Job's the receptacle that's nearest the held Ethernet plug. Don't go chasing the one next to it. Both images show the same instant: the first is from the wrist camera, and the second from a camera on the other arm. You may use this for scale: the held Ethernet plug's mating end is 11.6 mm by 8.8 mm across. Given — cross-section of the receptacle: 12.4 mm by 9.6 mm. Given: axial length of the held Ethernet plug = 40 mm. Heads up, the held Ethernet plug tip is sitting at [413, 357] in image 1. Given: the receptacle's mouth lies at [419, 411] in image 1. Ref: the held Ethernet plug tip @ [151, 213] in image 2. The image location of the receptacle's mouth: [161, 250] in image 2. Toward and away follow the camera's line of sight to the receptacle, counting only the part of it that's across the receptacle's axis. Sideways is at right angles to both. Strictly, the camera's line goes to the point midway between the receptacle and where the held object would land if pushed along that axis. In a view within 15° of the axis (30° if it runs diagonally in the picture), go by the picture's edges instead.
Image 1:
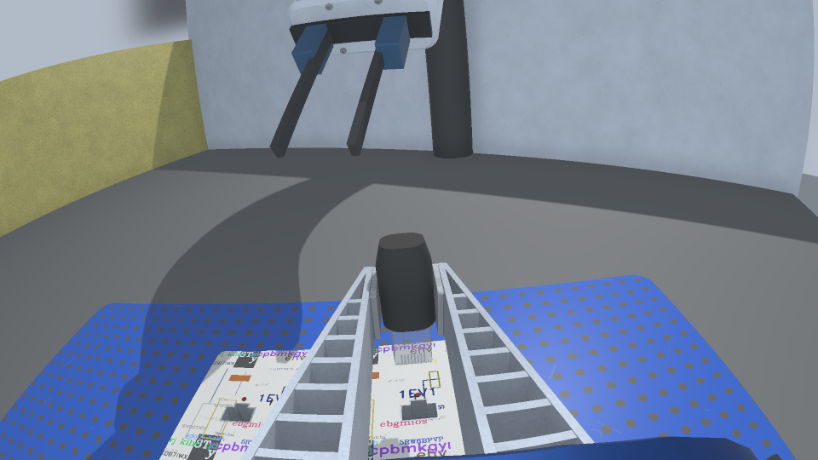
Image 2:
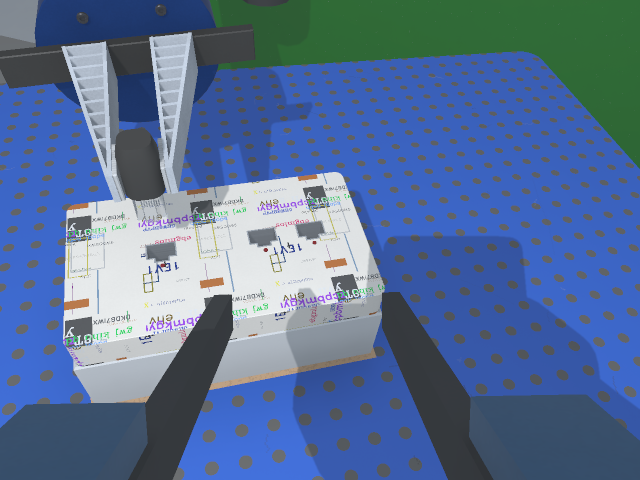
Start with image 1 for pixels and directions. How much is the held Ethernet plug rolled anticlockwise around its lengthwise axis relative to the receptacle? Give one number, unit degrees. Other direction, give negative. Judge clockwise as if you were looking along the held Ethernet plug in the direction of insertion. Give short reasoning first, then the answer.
Across its tip, its midline runs from [395, 359] to [431, 356]
Matched to the receptacle, that would run from [395, 359] to [431, 356]
So it's rolled about 0°
Final answer: 0
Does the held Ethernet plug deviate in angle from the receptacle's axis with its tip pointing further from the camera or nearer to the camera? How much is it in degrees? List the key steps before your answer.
Tip at [413, 357]
30 mm back along its center line: [404, 273]
If it were straight, that would be at [404, 273]
The difference has a component of 0.1 px nearer to the camera
At about 1.57 px/mm, that's 0.1 / 1.57 = 0.1 mm
Its tail end leans asin(0.1 / 30) = 0° that way
Final answer: 0°
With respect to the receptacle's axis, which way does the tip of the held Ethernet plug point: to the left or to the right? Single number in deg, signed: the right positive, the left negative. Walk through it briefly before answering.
Tip at [413, 357]
30 mm back along its center line: [404, 273]
If it were straight, that would be at [404, 273]
The difference has a component of 0.1 px to the right
At about 3.58 px/mm, that's 0.1 / 3.58 = 0.0 mm
Its tail end leans asin(0.0 / 30) = 0° that way
Final answer: 0
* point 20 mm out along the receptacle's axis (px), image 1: [414, 370]
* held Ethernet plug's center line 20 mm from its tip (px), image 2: [143, 178]
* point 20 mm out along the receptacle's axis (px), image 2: [153, 221]
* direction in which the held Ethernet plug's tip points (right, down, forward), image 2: [-0.07, 0.61, 0.79]
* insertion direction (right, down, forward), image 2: [-0.07, 0.61, 0.79]
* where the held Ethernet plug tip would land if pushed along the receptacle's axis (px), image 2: [161, 250]
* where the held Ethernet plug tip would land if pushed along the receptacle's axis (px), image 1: [419, 411]
